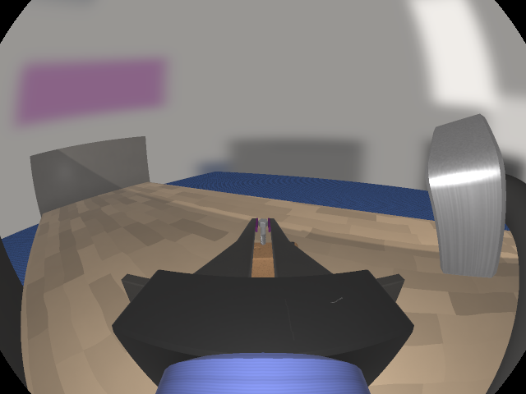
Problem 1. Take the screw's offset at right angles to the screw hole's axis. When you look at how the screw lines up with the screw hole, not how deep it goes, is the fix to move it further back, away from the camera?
Yes
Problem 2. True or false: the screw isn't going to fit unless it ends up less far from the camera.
False
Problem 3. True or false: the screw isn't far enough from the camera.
True
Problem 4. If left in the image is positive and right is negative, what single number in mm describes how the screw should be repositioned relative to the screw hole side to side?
+6.0 mm
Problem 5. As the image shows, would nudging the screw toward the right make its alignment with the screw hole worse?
Yes
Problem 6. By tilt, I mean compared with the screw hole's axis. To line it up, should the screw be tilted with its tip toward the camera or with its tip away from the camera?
Tilt it 8° with its tip toward the camera.
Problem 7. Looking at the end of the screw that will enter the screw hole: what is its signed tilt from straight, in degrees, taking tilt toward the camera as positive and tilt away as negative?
-8°
